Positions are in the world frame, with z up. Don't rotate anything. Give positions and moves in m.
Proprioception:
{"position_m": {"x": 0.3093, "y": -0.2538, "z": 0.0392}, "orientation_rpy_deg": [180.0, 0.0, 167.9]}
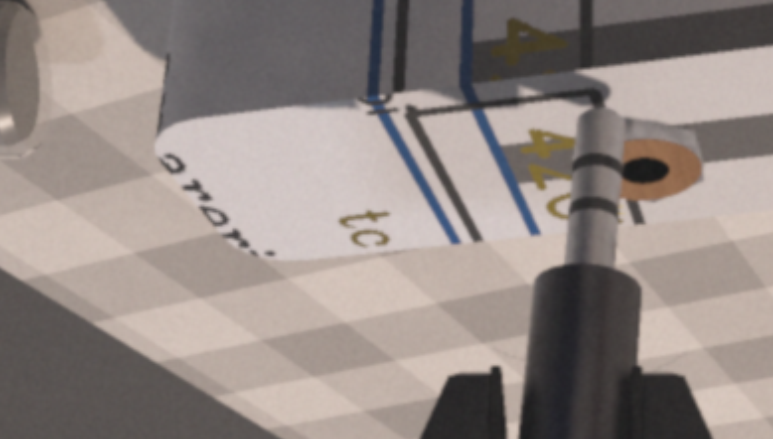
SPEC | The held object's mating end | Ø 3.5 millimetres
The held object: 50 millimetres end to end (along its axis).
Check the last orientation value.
[180.0, 0.0, 167.9]
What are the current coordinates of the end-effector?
{"x": 0.3093, "y": -0.2538, "z": 0.0392}
